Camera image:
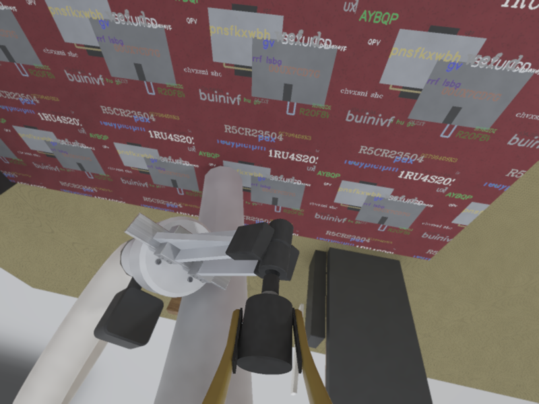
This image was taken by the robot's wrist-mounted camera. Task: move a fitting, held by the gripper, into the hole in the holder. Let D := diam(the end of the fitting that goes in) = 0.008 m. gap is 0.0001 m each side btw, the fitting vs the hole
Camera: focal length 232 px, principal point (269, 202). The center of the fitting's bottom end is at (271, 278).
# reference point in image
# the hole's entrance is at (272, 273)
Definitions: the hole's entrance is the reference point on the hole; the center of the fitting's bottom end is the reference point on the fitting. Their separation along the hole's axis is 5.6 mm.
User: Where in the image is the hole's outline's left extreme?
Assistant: (264, 271)
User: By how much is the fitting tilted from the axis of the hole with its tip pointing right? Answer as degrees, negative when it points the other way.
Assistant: -5
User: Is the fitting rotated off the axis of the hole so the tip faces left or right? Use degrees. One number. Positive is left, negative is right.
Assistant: 5
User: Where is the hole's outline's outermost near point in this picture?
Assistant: (273, 269)
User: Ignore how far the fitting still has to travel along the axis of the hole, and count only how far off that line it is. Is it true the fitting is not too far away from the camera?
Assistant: Yes
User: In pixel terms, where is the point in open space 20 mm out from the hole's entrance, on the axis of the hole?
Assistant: (265, 312)
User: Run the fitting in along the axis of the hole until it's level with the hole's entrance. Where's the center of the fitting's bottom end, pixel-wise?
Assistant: (273, 267)
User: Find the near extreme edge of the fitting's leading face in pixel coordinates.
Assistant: (272, 273)
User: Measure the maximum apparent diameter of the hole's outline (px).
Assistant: 16 px
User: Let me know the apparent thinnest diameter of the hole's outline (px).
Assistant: 7 px
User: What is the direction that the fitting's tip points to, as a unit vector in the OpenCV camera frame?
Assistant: [0.08, -0.63, 0.77]
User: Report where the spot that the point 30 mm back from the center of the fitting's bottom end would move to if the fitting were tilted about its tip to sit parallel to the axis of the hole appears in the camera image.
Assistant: (258, 348)
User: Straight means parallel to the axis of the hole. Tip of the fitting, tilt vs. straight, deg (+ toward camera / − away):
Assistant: -7°
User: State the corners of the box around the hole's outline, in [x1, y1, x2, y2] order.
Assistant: [264, 269, 280, 277]
